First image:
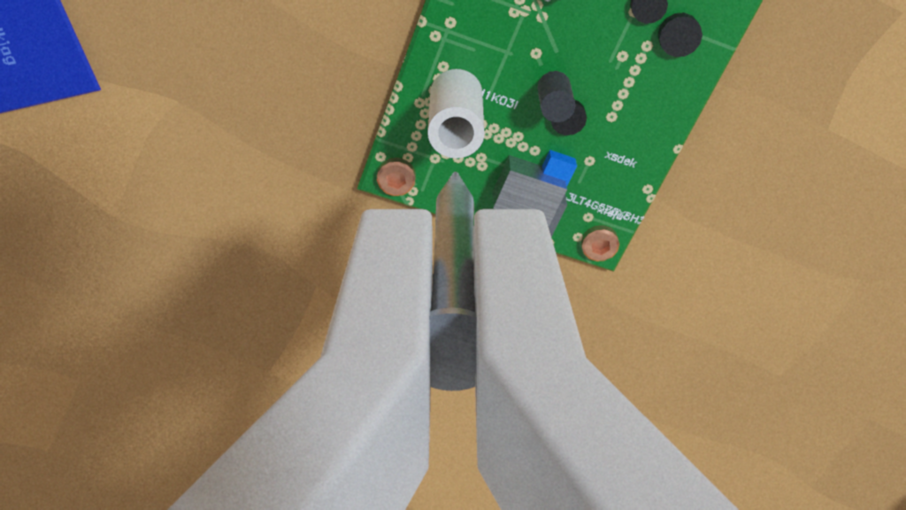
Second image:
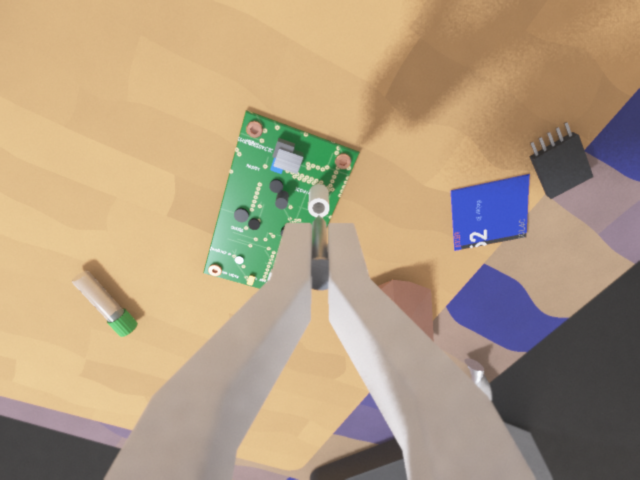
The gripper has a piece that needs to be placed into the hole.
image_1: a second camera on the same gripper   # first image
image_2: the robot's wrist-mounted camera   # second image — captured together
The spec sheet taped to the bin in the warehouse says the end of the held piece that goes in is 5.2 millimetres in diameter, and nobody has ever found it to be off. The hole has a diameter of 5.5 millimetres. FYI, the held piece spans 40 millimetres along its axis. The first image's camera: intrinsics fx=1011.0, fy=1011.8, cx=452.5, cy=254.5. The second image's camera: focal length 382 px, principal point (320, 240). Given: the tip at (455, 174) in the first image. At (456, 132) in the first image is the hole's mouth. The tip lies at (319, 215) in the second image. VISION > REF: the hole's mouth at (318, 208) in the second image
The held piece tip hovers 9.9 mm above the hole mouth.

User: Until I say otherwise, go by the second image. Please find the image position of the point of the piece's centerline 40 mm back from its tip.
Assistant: (320, 274)
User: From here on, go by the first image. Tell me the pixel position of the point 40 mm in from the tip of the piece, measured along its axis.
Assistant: (452, 352)
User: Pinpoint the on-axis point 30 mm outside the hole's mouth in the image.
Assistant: (456, 236)
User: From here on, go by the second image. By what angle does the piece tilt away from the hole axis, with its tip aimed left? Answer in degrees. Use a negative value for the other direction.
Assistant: 1
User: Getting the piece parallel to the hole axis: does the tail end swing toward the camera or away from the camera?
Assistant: Away
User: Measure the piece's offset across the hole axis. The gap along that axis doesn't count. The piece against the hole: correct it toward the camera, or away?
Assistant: away
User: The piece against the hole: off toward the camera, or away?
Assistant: toward the camera
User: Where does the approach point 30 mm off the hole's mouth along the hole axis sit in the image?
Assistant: (318, 247)
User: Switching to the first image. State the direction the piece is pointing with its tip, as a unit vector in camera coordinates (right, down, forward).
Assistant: [0.01, -0.57, 0.82]
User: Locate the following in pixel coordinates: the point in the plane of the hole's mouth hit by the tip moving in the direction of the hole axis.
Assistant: (455, 143)
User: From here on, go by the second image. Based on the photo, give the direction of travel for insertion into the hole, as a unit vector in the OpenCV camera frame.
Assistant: [0.00, -0.52, 0.85]
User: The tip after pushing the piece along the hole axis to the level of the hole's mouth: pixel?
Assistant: (319, 204)
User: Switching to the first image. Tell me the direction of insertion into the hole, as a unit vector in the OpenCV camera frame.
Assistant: [0.00, -0.54, 0.84]
